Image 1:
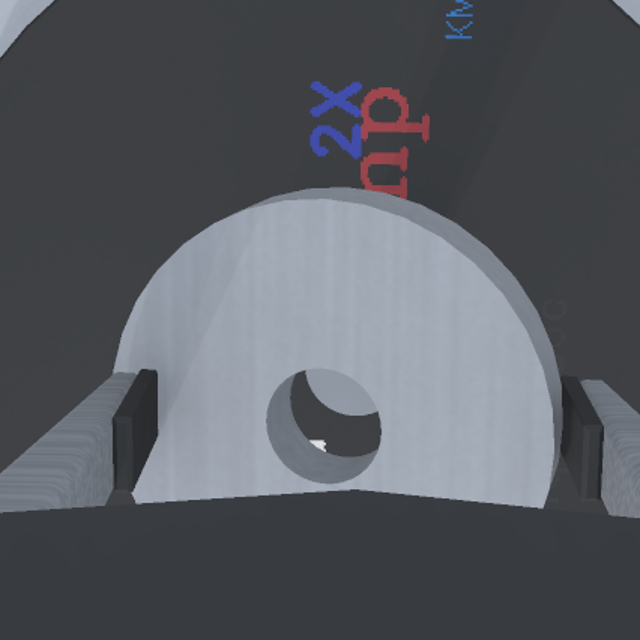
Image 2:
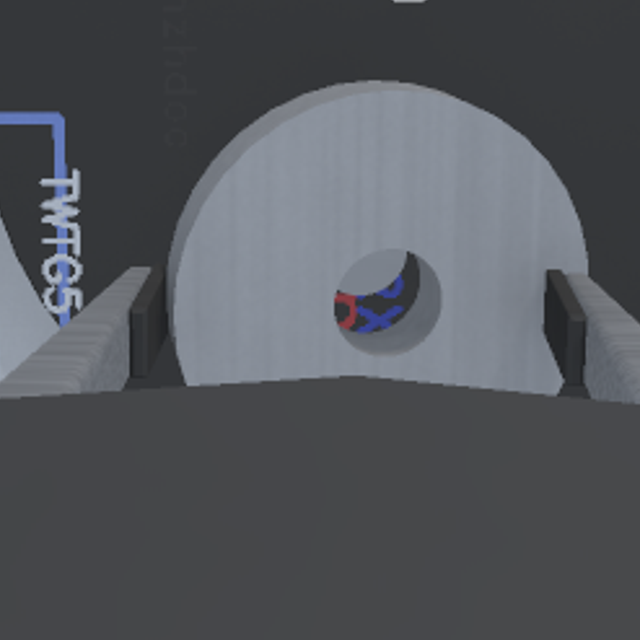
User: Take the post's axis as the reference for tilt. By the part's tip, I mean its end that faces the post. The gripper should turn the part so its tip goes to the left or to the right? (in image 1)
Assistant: So the tip goes to the left.

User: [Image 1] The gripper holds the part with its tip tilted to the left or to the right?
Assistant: The tip is tilted to the right.

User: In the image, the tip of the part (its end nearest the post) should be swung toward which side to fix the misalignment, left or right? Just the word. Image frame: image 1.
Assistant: left

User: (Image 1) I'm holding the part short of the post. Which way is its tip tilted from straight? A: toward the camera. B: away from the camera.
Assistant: A

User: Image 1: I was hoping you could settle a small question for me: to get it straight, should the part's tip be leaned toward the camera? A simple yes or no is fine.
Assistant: No
